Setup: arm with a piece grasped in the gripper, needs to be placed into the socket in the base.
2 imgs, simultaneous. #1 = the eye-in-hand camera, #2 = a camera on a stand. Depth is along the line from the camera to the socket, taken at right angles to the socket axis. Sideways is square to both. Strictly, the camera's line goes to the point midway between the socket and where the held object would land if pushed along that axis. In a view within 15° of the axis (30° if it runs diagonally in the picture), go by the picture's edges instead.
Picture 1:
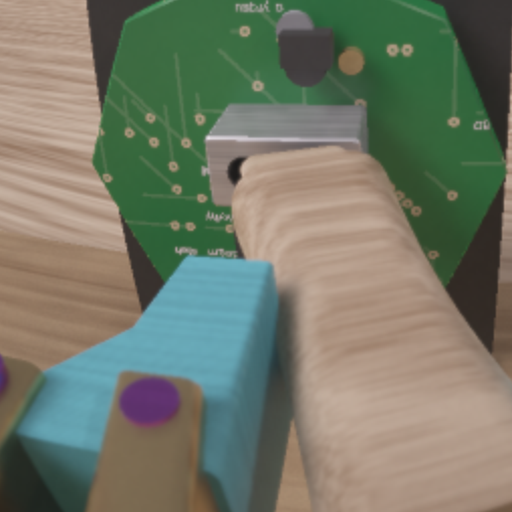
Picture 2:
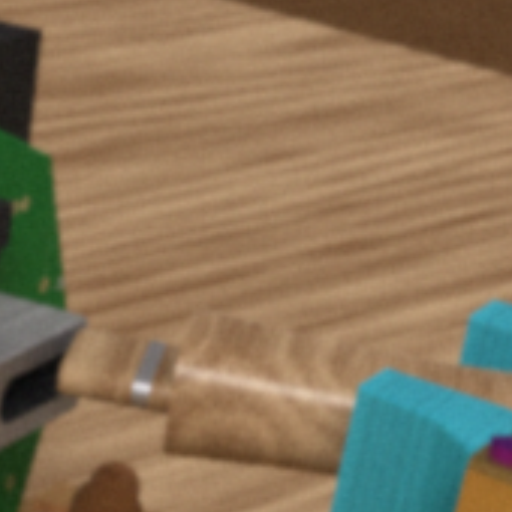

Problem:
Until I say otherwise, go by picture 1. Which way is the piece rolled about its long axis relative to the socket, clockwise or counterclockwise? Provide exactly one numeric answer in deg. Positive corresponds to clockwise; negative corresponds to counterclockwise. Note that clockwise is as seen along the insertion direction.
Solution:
0

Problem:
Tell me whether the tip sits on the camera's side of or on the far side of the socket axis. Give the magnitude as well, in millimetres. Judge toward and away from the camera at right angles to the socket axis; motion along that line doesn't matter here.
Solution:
4.4 mm to the camera's side

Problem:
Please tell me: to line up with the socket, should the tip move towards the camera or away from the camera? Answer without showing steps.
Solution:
away

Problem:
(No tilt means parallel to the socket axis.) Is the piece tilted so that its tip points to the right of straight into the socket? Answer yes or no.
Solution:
no

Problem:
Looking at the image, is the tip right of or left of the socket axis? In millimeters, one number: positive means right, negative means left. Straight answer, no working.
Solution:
1.0

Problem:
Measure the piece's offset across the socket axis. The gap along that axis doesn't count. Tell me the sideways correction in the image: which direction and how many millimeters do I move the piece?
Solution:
Left, 1.0 mm

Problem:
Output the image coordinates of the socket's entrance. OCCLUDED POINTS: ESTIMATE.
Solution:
[283, 175]

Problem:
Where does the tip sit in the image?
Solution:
[294, 162]

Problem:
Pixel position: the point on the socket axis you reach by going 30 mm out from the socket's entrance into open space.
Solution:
[242, 285]

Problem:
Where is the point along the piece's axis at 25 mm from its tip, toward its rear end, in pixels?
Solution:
[330, 251]

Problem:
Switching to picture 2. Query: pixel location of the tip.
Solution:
[69, 359]

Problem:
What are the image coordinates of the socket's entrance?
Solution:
[36, 387]

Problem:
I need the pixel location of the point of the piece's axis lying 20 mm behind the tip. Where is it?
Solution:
[228, 389]

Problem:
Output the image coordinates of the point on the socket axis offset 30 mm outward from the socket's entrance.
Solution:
[255, 451]

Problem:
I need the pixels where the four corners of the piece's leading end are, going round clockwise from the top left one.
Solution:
[81, 325], [77, 355], [56, 395], [61, 364]

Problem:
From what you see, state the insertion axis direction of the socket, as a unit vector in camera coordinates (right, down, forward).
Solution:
[-0.81, -0.25, 0.53]

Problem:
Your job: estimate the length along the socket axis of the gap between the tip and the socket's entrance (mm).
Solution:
2.8

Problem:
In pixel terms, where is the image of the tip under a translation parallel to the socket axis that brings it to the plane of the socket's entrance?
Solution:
[49, 354]

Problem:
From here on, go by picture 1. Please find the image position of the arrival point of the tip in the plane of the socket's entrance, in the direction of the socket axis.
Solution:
[297, 154]
